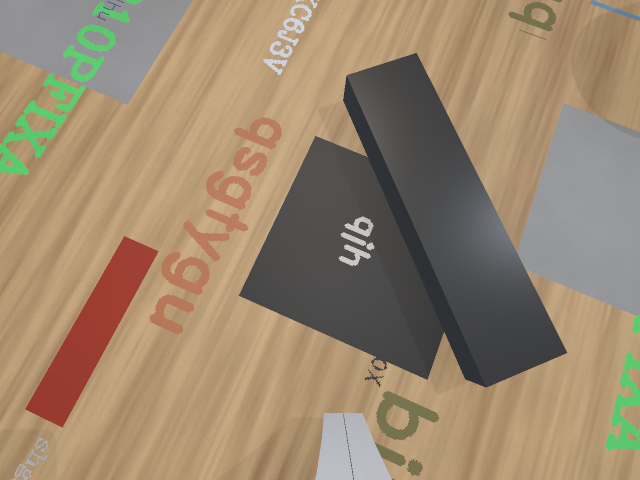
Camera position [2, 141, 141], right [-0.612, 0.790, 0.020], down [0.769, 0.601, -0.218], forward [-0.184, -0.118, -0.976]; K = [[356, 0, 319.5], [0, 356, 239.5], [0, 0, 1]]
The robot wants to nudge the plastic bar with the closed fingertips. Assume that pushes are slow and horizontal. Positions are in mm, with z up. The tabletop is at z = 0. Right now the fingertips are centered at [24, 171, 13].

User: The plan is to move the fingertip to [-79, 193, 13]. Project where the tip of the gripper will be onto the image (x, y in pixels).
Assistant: [554, 231]

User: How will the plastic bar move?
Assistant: It slides, and turns counterclockwise by about 45° (seen from above).

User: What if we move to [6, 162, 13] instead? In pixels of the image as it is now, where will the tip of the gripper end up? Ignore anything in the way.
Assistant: [353, 366]

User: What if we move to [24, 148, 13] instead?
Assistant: [289, 385]

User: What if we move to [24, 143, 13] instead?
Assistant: [276, 374]
